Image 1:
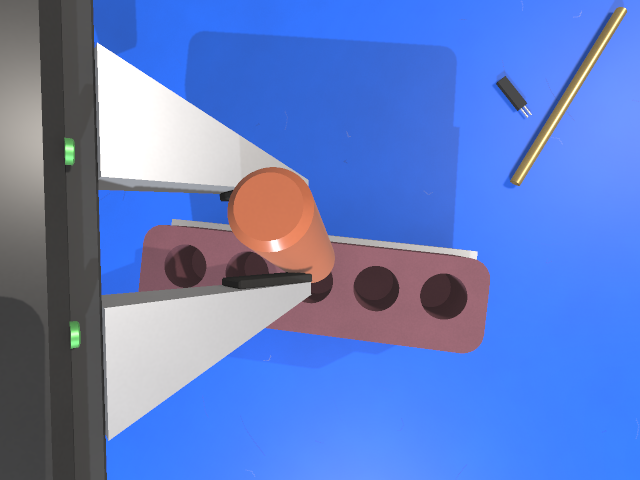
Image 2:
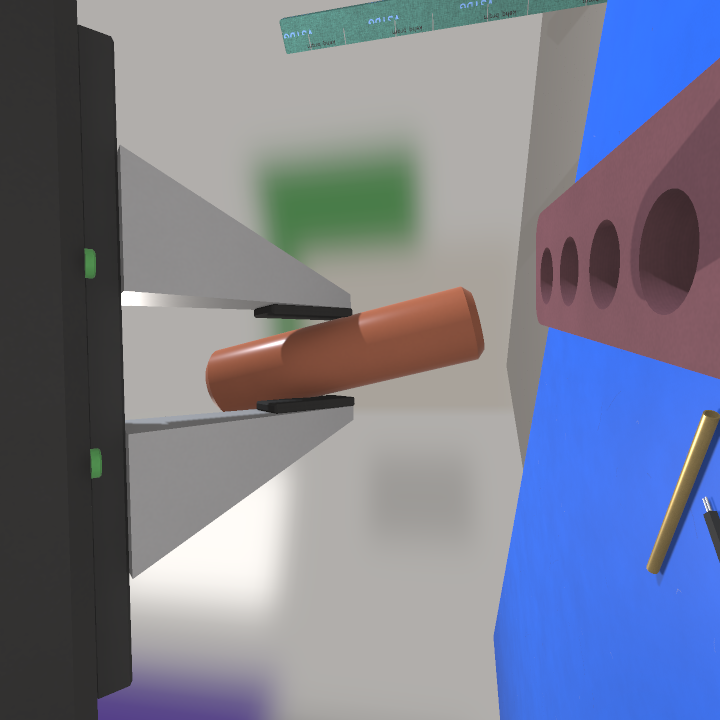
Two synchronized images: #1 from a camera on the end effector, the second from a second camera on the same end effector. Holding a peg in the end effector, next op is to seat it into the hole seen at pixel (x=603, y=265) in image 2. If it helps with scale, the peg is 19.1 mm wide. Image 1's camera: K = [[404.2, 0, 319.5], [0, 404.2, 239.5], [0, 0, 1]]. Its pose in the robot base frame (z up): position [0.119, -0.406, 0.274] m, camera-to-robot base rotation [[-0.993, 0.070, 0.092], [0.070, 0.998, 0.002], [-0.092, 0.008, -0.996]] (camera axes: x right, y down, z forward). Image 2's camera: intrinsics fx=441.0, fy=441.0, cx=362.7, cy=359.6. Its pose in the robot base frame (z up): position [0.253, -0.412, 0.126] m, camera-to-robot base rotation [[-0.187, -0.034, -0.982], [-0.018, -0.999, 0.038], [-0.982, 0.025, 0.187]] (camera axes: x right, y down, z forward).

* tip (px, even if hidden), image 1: [310, 258]
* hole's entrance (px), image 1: [310, 280]
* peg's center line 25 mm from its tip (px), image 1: [301, 247]
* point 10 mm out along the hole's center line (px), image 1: [308, 283]
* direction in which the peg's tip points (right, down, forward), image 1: [0.10, 0.20, 0.97]
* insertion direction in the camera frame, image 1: [0.09, -0.01, 1.00]
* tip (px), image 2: [477, 321]
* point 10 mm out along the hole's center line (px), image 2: [557, 268]
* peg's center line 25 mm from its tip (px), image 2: [382, 344]
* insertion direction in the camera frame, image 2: [0.98, -0.02, -0.19]
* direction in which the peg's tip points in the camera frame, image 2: [0.96, -0.23, -0.18]
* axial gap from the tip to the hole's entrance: 28.7 mm
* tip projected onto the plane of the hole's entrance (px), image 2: [599, 316]
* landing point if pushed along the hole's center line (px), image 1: [317, 255]
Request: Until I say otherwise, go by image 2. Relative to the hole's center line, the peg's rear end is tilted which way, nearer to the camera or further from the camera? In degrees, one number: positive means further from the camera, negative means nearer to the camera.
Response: -1.8
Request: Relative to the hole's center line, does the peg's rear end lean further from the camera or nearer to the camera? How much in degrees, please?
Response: 1.8° nearer
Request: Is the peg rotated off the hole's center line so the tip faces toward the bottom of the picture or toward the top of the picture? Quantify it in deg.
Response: 11.8° up
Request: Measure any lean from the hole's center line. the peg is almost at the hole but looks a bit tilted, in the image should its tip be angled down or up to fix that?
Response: its tip should be angled down.
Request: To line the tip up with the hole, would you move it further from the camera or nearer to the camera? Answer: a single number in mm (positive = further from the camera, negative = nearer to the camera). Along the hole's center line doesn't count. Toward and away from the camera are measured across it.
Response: -2.1
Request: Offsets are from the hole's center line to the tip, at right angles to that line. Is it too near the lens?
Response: No
